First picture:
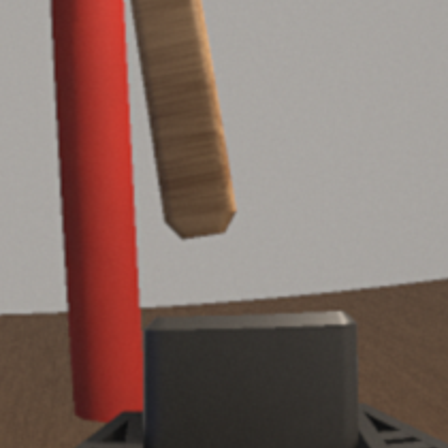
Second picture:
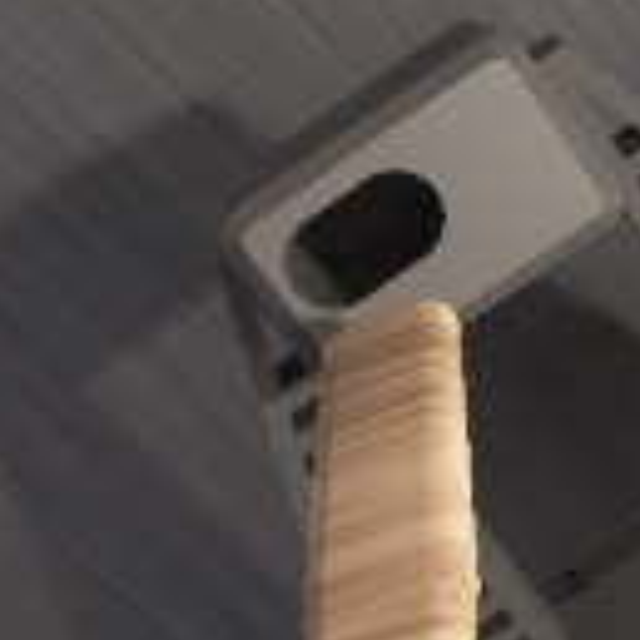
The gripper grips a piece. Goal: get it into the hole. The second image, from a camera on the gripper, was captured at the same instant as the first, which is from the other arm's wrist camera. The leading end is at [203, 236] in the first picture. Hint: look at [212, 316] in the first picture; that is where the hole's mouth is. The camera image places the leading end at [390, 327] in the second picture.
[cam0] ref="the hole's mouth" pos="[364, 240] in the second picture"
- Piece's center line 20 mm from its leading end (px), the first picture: [188, 138]
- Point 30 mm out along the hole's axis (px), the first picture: [210, 175]
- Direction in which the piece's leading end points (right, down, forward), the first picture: [0.15, 0.98, -0.16]
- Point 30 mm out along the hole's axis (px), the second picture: [372, 290]
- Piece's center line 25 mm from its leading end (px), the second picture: [390, 428]
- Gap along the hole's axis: 16 mm
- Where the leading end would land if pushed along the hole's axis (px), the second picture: [384, 297]
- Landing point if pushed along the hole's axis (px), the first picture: [204, 316]
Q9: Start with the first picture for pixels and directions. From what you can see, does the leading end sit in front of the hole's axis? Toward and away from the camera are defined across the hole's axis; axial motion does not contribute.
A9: Yes
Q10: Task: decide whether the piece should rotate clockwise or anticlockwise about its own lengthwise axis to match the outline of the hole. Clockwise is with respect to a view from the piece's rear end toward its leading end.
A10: Anticlockwise
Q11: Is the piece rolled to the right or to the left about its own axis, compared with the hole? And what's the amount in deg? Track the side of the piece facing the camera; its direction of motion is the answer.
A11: Left, 12°
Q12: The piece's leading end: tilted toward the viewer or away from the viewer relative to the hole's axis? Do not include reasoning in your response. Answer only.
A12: Away
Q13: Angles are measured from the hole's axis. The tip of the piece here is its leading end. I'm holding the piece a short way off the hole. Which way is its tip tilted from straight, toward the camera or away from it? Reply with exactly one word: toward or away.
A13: away
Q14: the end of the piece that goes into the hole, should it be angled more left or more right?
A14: left
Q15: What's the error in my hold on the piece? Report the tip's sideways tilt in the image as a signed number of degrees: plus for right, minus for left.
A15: 8°
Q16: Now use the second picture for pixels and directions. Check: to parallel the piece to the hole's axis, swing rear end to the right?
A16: Yes
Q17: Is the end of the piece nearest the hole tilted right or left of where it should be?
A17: right
